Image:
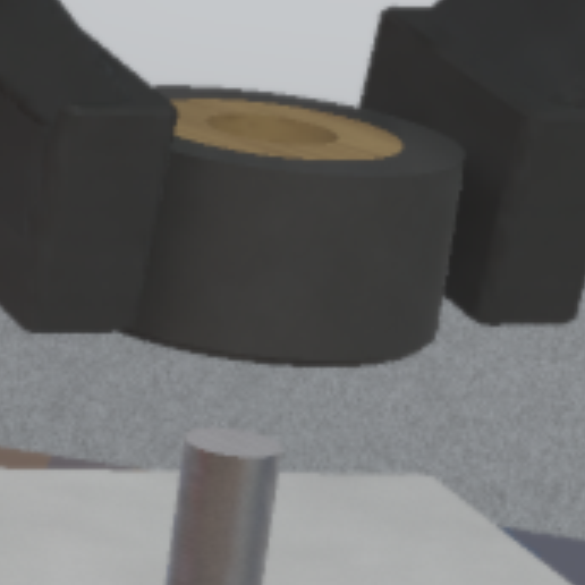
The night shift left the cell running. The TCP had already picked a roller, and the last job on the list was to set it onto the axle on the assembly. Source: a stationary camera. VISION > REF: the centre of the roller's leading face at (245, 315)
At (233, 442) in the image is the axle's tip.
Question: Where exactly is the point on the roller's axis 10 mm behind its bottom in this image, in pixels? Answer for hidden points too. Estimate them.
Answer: (263, 190)
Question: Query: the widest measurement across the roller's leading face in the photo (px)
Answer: 380 px
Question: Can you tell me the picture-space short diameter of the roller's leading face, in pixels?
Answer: 93 px
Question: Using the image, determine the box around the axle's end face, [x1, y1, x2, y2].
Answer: [185, 427, 281, 457]
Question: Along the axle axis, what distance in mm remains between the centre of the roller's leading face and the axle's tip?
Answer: 11.5 mm
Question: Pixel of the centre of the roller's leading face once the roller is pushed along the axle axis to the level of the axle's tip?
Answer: (226, 455)
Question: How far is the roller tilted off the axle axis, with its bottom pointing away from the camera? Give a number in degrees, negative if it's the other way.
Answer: 0
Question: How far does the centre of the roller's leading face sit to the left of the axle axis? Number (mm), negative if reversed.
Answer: 0.4
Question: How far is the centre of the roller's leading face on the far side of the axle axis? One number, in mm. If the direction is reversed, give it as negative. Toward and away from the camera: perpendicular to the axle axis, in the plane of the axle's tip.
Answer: -4.1
